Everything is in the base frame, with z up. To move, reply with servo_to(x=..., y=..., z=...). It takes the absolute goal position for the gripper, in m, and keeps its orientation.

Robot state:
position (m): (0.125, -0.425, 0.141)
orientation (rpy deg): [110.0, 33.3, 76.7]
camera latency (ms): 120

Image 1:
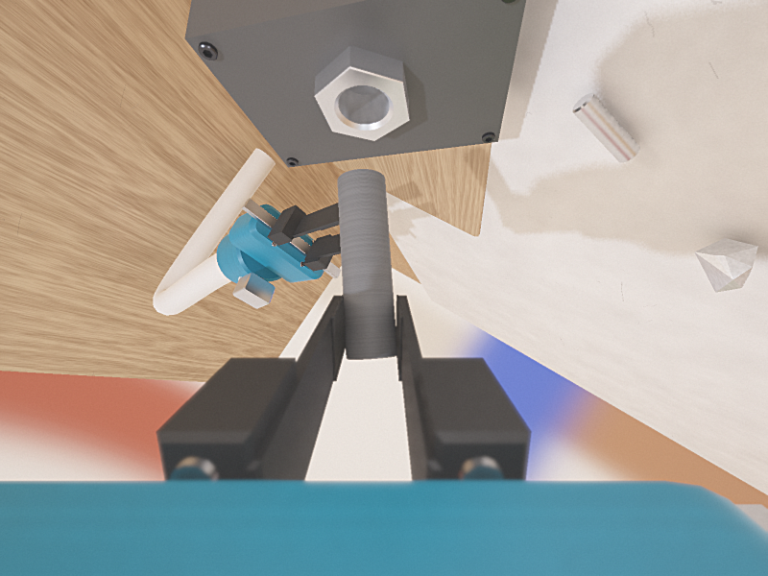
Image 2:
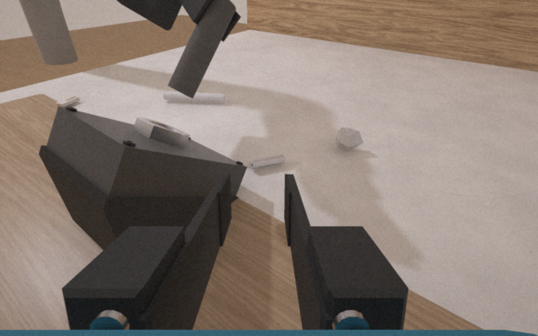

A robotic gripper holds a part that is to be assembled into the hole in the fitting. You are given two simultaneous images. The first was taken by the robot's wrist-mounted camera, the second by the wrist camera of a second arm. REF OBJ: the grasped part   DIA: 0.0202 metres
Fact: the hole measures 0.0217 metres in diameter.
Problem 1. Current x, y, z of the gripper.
(0.125, -0.425, 0.141)
